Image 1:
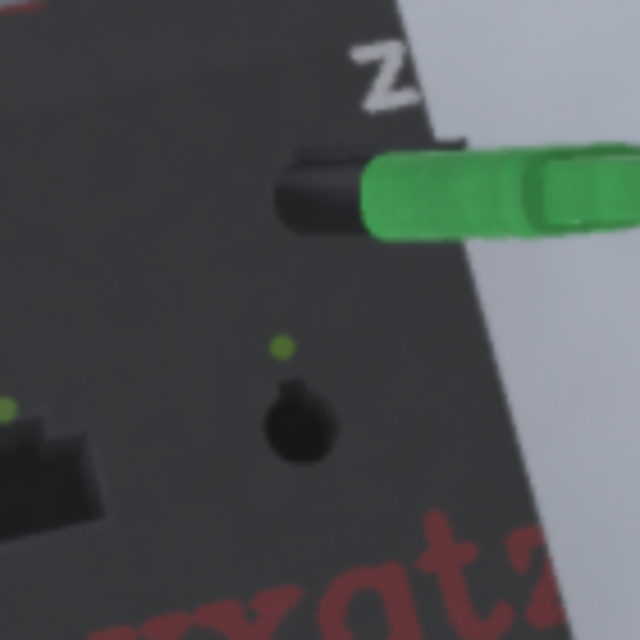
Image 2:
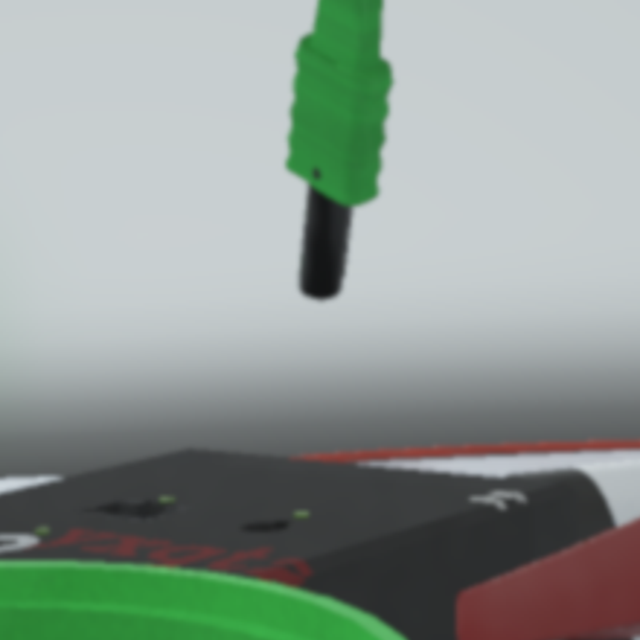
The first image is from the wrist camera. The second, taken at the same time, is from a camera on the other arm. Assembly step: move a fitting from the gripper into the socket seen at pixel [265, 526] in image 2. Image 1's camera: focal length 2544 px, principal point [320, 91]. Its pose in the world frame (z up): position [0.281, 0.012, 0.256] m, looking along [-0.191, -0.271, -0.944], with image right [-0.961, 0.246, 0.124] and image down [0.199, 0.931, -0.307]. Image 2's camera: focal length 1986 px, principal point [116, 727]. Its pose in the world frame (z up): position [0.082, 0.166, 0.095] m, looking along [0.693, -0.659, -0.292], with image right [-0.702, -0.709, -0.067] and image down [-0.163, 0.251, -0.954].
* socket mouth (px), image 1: [302, 426]
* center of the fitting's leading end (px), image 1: [303, 197]
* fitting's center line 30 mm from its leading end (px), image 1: [569, 190]
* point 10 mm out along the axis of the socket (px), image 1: [316, 404]
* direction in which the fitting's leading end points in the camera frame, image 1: [-0.59, 0.05, 0.81]
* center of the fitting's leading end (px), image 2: [319, 287]
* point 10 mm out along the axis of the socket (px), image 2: [262, 448]
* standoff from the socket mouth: 28.4 mm
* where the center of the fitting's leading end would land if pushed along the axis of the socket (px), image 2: [327, 509]
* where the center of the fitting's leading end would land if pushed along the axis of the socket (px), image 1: [264, 286]

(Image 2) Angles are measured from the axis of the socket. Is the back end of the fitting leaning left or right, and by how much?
Right, 6.4°

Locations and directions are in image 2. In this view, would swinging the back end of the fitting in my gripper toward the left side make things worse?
No

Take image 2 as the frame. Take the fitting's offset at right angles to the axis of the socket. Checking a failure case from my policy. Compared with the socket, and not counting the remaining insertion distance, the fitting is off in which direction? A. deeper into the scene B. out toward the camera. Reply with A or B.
A

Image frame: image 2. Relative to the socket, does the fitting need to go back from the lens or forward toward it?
Forward toward the lens, 9.5 mm.

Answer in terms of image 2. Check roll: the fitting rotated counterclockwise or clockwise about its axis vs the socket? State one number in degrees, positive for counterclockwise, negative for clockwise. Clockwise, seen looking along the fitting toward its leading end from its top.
-4.7

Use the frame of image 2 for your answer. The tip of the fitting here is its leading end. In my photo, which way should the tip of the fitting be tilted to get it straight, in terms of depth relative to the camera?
Toward the camera

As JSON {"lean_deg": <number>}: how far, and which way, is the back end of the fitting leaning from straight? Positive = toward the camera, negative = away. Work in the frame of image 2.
{"lean_deg": 31.0}
